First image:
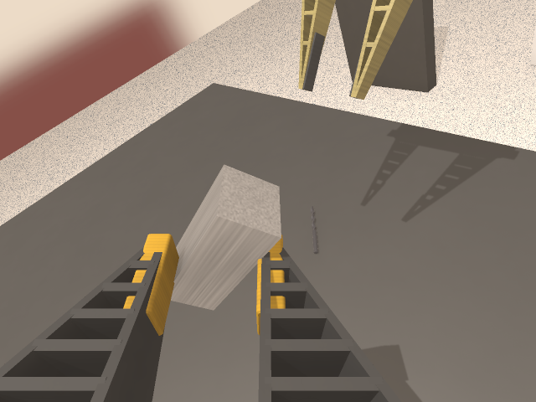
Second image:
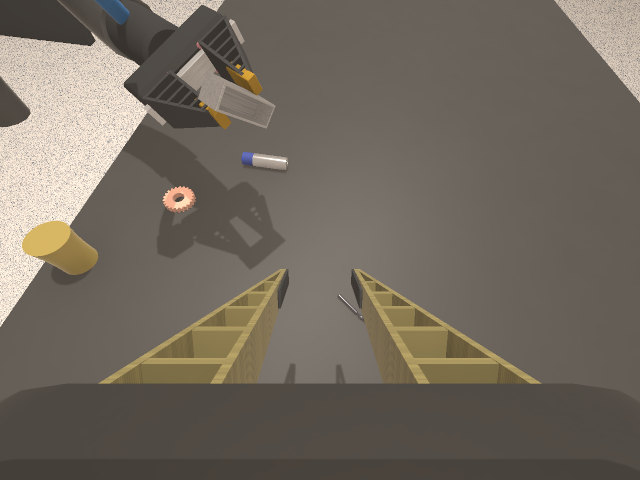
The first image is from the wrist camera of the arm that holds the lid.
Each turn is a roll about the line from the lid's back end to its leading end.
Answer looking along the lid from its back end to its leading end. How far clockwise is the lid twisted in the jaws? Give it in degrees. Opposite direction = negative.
29
